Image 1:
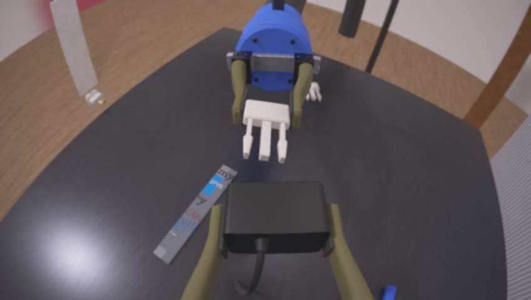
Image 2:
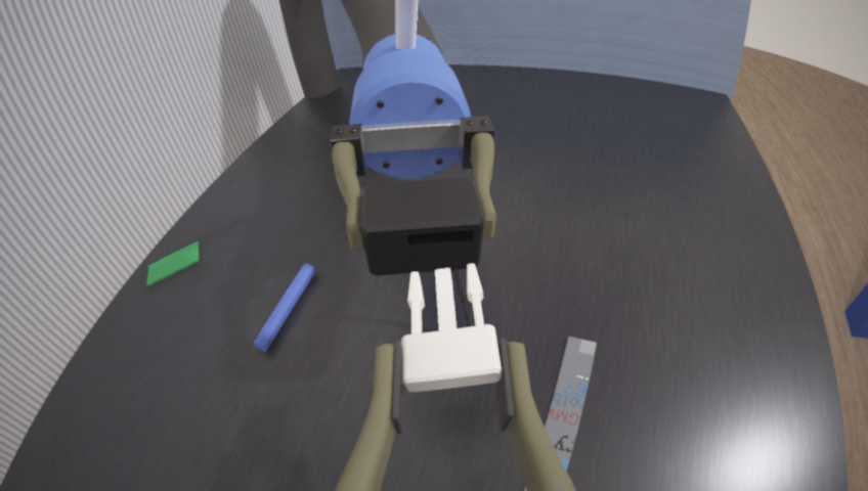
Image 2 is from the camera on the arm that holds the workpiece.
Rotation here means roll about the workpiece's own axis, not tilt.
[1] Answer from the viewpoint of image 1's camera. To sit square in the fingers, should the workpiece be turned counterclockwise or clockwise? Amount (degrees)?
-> counterclockwise, 9°

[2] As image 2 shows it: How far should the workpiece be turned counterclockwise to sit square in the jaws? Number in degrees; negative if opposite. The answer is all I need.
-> -9
